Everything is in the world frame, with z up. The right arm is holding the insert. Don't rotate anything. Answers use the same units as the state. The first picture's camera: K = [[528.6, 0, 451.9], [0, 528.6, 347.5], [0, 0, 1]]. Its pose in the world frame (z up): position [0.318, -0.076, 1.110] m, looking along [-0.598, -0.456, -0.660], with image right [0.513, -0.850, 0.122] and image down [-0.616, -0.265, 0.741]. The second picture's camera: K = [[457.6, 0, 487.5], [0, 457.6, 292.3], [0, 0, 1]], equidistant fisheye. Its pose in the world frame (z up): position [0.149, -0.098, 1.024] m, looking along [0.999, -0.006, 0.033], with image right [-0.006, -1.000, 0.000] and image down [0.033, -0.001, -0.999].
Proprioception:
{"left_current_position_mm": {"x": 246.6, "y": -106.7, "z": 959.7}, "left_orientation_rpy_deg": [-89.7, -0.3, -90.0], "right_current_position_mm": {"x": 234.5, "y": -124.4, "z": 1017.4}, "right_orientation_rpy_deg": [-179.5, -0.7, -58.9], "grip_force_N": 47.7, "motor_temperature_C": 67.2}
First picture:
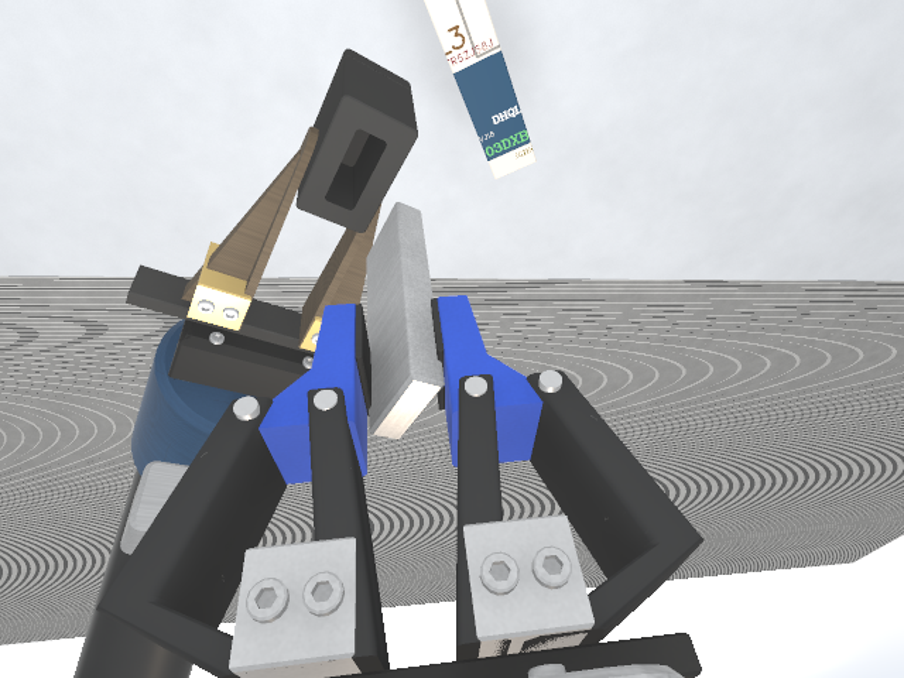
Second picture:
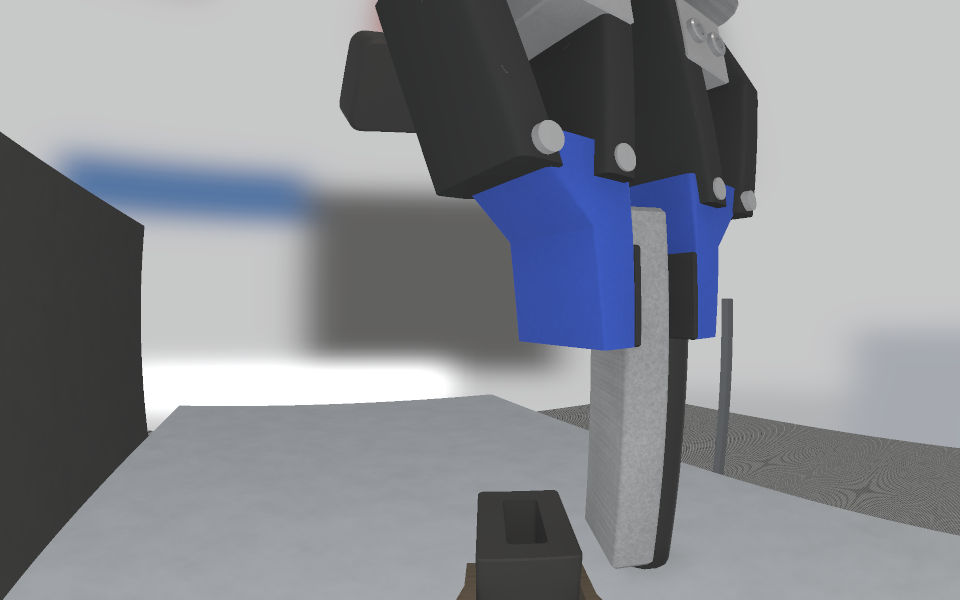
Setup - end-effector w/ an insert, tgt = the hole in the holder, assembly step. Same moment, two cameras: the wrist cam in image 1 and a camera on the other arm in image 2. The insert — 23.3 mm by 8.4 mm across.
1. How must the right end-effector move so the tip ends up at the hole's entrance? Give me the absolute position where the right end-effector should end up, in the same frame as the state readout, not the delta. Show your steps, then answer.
Now at {"x": 234.5, "y": -124.4, "z": 1017.4}
Move by {"x": 13.8, "y": 18.4, "z": -0.3}
x: 234.5 + 13.8 = 248.3
y: -124.4 + 18.4 = -106.0
z: 1017.4 - 0.3 = 1017.1
Answer: {"x": 248.3, "y": -106.0, "z": 1017.1}
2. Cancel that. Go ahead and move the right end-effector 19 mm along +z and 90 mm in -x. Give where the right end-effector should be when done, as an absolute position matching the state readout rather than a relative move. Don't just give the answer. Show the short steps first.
Now at {"x": 234.5, "y": -124.4, "z": 1017.4}
Move by {"x": -90.0, "y": 0.0, "z": 19.0}
x: 234.5 - 90.0 = 144.5
y: -124.4 + 0.0 = -124.4
z: 1017.4 + 19.0 = 1036.4
Answer: {"x": 144.5, "y": -124.4, "z": 1036.4}
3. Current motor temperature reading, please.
67.2 C
